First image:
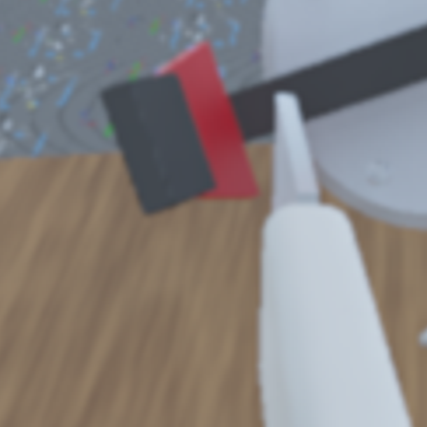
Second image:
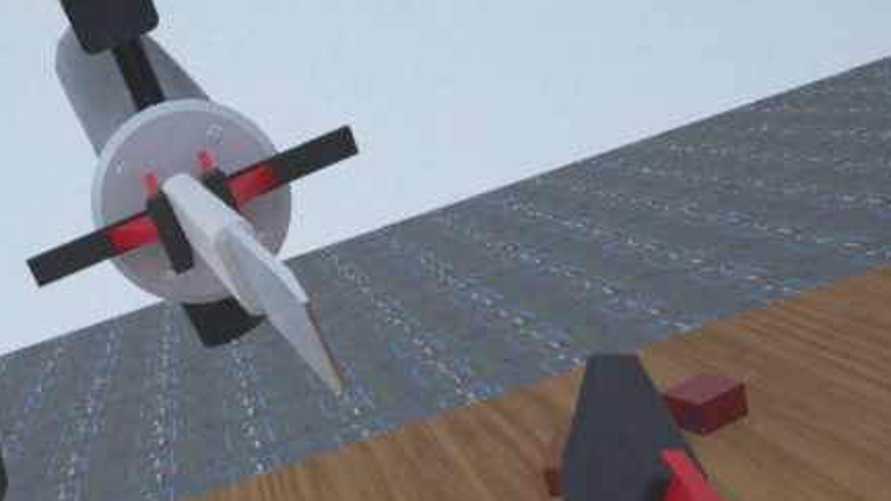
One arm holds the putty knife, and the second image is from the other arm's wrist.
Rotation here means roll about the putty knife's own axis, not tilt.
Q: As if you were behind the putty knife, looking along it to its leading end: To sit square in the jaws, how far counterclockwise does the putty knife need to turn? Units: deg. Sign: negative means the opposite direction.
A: 4

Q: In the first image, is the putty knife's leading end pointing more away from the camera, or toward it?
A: away

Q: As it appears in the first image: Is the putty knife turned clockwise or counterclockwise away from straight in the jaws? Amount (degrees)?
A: 4 degrees clockwise

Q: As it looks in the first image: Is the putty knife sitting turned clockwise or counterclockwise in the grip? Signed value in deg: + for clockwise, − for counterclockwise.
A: 4
